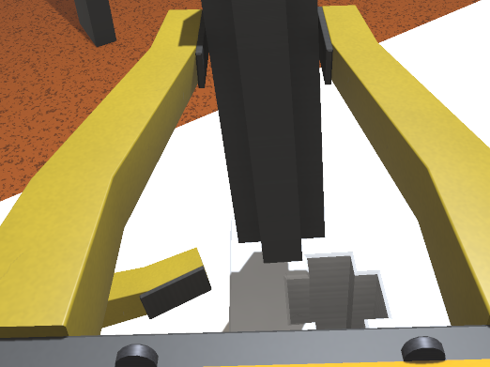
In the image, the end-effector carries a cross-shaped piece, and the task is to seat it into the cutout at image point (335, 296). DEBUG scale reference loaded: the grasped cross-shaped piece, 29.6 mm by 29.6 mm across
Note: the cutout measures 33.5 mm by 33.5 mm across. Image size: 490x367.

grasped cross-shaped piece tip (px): (280, 226)
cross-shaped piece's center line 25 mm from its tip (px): (276, 176)
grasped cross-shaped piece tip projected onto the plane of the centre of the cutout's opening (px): (282, 267)
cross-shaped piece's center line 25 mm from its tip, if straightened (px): (279, 175)
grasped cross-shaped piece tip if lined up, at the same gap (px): (337, 254)

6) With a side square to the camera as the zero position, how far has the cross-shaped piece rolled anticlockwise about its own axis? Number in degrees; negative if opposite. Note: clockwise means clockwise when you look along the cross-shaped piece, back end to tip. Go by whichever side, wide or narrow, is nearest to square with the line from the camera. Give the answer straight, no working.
-1.3

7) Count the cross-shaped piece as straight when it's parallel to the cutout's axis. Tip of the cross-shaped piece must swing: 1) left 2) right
1

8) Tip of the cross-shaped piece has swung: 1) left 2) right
2

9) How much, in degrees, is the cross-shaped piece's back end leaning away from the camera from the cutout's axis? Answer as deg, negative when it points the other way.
-0.9

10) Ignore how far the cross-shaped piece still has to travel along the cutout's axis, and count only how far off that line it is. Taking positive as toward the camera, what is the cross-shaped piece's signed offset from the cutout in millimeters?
-10.2 mm

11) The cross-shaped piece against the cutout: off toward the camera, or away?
away

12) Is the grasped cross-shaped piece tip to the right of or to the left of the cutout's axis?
left

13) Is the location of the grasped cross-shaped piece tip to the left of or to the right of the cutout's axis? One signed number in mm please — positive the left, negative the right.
+19.4
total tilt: 2.3°
